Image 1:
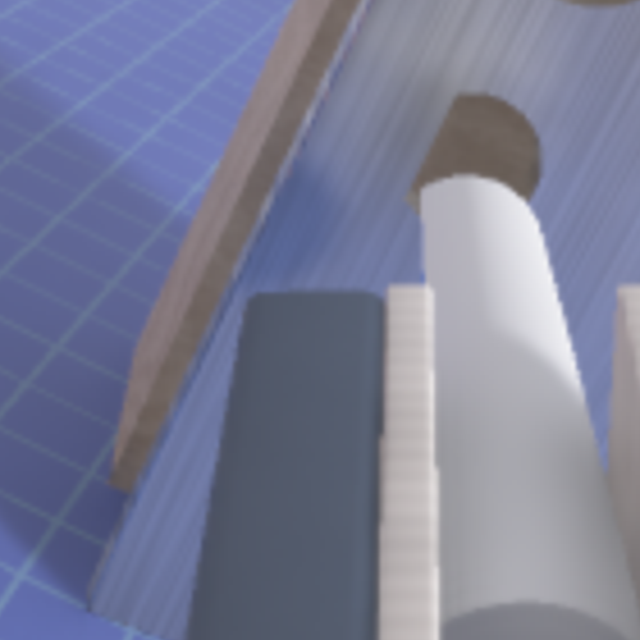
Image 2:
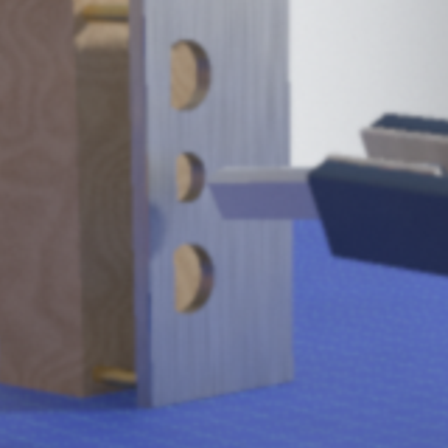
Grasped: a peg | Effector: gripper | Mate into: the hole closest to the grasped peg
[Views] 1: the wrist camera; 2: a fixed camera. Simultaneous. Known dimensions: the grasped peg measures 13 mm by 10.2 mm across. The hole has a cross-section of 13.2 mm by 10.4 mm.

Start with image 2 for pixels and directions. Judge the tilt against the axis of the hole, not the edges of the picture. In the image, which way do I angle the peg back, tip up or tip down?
Tip up
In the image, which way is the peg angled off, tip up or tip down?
Tip down
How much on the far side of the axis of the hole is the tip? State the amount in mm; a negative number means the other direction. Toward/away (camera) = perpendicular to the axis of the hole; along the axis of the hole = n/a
1
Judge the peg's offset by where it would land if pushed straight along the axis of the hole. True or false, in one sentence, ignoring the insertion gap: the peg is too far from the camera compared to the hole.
True, it is too far from the camera.
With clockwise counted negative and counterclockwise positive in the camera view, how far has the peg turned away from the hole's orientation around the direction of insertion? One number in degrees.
+25.4°
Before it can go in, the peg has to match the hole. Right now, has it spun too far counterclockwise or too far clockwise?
counterclockwise
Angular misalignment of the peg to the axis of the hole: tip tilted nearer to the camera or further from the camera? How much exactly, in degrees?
further, 5.1°
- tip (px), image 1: (465, 251)
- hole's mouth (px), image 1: (469, 163)
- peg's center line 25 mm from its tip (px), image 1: (477, 352)
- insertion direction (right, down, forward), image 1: [-0.05, -0.45, 0.89]
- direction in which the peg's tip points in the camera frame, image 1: [-0.01, -0.36, 0.93]
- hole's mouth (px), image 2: (187, 177)
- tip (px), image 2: (224, 194)
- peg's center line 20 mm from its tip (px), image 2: (276, 193)
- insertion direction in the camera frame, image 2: [-0.69, -0.12, 0.72]
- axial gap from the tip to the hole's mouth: 13 mm
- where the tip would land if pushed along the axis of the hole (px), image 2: (188, 190)
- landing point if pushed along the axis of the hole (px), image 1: (454, 196)
